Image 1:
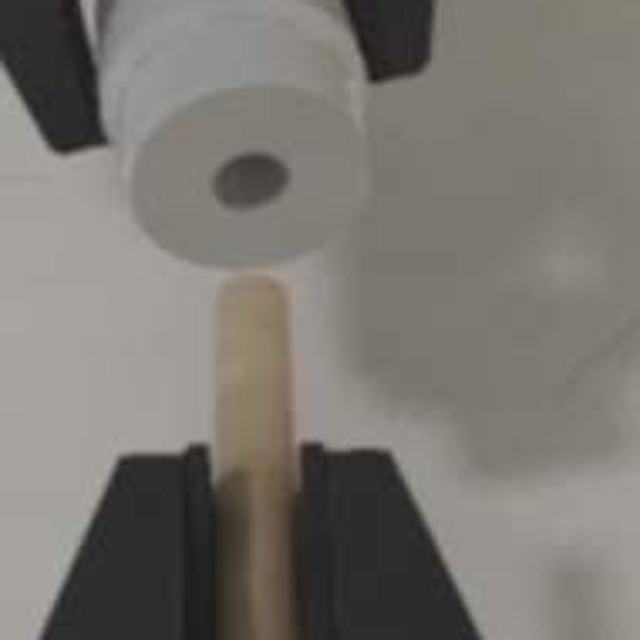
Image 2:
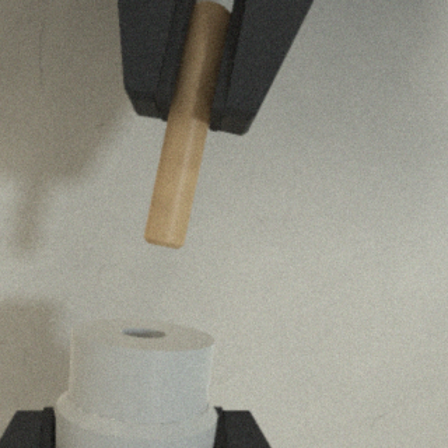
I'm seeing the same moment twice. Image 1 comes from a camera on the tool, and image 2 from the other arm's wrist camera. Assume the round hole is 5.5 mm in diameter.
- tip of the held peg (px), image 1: (251, 293)
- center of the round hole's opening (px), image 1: (251, 183)
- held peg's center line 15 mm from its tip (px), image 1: (255, 488)
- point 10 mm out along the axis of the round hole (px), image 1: (271, 283)
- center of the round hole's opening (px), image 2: (143, 332)
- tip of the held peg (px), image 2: (162, 246)
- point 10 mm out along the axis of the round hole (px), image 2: (150, 249)
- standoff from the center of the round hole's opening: 10.5 mm
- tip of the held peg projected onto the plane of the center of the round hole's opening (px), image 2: (155, 333)
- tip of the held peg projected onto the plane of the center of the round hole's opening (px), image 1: (232, 187)
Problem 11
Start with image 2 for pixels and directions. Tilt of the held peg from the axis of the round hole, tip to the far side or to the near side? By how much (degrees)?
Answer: 1.2° to the near side
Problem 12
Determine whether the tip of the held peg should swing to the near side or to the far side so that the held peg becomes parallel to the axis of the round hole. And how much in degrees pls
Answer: 1.2° to the far side
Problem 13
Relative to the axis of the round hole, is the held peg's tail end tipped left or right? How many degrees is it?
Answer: 6.7° right
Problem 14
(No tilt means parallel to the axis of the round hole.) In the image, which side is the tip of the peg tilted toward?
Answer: Left
